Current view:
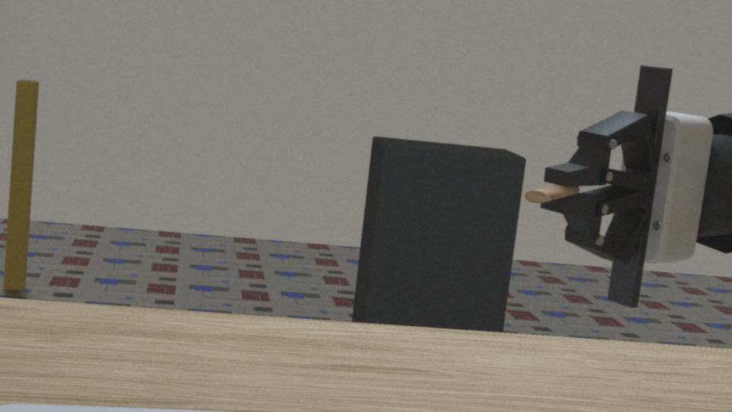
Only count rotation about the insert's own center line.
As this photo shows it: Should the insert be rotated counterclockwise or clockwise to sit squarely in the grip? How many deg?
clockwise, 4°
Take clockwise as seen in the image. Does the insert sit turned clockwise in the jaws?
no
